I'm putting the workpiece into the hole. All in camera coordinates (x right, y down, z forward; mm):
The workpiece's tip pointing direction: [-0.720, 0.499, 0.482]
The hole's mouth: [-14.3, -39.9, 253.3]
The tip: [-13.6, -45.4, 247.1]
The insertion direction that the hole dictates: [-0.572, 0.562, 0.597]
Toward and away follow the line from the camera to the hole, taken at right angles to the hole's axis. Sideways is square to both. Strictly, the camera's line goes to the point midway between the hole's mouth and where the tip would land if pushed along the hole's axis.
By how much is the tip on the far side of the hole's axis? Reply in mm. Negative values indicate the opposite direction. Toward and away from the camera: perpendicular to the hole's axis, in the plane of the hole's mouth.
-2
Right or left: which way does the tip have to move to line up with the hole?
Right
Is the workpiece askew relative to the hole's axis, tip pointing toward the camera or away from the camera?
Toward
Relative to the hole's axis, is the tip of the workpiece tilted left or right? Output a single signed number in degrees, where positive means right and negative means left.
-10
